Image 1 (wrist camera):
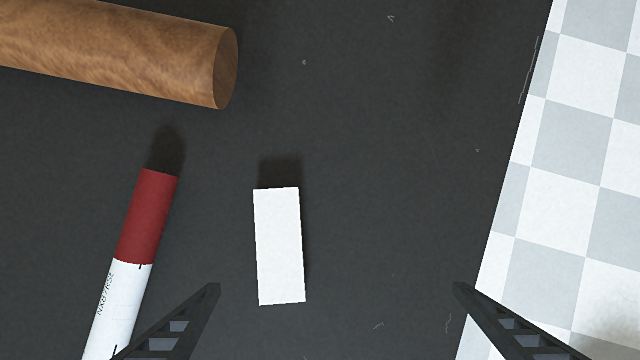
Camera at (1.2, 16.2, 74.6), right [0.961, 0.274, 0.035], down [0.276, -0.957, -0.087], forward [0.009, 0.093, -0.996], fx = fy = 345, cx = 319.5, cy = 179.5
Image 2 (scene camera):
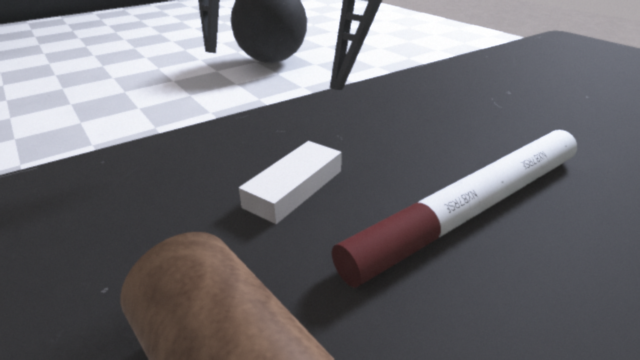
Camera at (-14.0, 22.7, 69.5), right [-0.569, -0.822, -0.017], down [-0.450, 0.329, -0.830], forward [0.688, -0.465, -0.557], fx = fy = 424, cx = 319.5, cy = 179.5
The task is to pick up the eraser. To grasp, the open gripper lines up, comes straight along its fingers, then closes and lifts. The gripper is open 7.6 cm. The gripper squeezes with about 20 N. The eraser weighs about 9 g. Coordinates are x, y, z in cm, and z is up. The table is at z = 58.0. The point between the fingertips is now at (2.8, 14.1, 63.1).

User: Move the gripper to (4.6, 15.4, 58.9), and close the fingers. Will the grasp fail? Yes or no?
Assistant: Yes

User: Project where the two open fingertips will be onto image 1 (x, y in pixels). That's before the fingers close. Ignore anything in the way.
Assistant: (290, 247) and (457, 247)

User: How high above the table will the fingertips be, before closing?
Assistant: 0.9 cm
